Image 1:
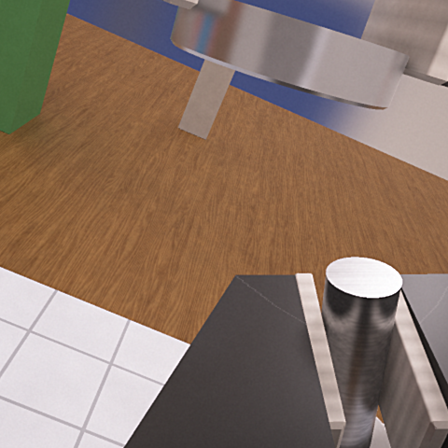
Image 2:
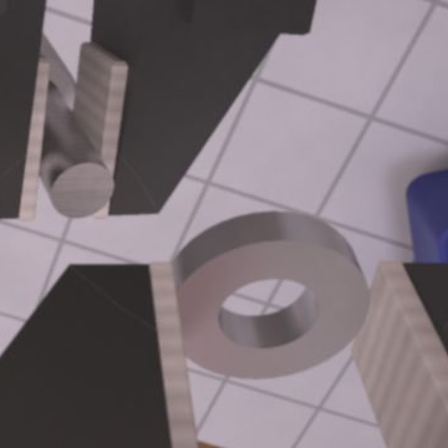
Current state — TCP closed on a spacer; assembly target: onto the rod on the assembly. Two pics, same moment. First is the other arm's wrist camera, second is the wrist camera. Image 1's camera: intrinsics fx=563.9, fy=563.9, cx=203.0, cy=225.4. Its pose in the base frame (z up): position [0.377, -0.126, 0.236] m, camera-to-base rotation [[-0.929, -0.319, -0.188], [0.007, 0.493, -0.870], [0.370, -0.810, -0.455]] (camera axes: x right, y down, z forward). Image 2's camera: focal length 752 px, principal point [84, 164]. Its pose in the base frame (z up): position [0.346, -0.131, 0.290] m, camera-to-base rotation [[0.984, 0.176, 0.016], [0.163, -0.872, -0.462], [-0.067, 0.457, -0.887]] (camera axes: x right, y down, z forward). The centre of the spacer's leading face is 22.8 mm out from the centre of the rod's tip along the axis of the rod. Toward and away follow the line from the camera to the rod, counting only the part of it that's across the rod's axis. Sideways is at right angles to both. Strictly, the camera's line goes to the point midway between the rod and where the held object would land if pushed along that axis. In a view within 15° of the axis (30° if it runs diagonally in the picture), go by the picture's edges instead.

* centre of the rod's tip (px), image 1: [363, 276]
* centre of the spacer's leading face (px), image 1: [278, 74]
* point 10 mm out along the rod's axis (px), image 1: [376, 193]
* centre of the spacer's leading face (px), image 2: [259, 282]
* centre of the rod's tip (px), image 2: [82, 191]
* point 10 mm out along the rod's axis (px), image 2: [109, 240]
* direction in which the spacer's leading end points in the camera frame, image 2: [0.00, -0.59, 0.81]
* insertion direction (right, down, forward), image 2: [-0.30, -0.52, 0.80]
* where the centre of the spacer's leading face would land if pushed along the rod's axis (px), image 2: [171, 165]
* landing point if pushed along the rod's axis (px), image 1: [265, 295]

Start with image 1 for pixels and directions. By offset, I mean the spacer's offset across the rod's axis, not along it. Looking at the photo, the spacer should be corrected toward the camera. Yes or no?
No

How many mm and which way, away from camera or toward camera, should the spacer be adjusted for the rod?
6.1 mm away from the camera.

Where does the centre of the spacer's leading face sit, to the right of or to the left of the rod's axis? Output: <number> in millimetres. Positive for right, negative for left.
-10.0

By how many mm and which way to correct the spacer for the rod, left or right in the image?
10.0 mm right

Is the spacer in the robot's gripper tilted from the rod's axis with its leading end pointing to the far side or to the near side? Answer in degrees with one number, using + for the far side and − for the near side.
-10

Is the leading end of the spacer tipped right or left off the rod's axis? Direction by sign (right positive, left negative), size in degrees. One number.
-14

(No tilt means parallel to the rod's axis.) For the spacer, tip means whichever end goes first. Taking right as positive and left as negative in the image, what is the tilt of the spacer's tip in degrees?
-14°
